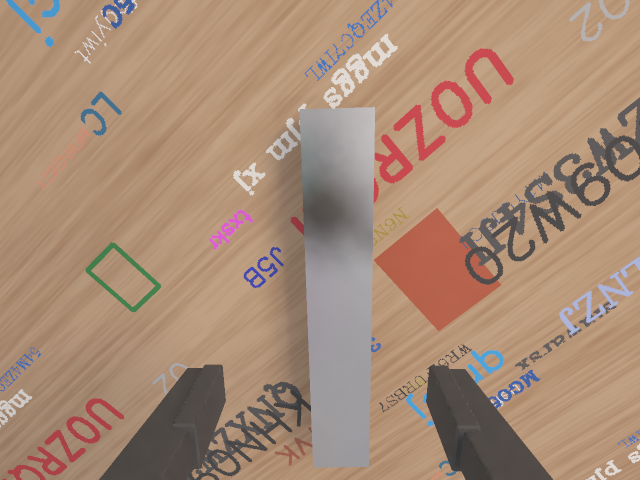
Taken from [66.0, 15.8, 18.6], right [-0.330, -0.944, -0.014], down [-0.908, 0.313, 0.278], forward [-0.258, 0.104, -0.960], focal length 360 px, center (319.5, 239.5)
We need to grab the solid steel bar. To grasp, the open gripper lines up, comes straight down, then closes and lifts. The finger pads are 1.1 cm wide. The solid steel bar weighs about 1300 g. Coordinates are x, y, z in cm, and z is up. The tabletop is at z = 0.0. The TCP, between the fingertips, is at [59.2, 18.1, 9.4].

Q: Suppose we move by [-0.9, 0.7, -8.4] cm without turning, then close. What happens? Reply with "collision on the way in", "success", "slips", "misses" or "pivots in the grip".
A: success

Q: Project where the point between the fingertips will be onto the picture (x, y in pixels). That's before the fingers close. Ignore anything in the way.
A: [318, 296]
